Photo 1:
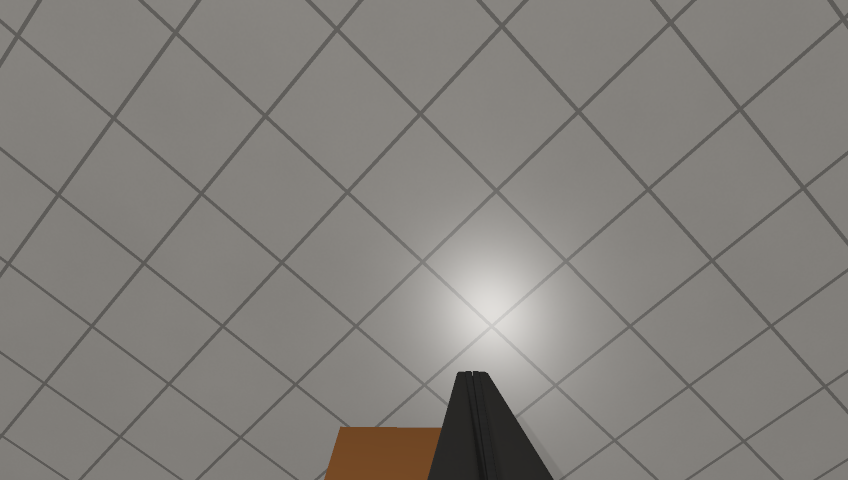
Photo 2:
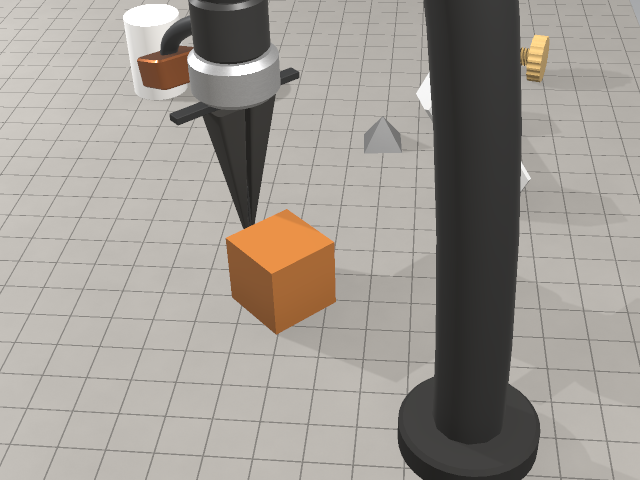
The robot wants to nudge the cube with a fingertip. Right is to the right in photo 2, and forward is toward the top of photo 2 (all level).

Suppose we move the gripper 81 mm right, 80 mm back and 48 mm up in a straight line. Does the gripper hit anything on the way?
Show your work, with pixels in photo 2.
Path of the gripper's tip: (248, 228) to (350, 236)
Height above the table: 24 mm to 72 mm
After 37 mm, a finger hits the cube at (285, 209).
Answer: Yes
